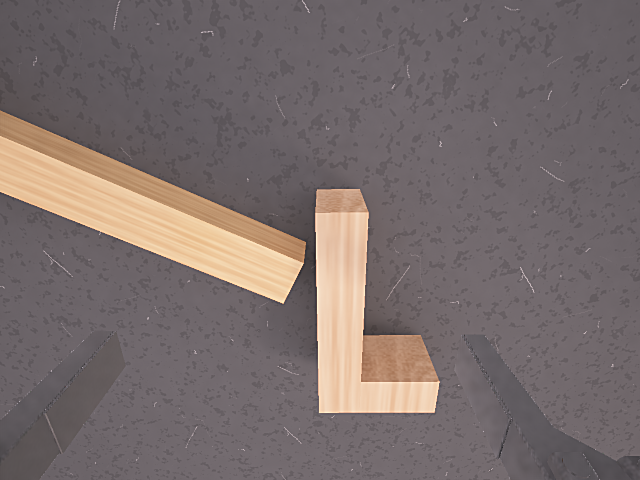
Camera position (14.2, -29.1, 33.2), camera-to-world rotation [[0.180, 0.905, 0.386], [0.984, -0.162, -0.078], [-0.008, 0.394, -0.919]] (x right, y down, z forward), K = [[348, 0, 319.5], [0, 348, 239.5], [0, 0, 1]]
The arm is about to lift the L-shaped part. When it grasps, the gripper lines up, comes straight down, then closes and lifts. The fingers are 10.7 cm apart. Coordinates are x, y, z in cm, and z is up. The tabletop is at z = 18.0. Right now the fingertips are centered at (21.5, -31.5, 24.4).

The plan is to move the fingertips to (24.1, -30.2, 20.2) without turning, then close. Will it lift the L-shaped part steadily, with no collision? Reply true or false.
true
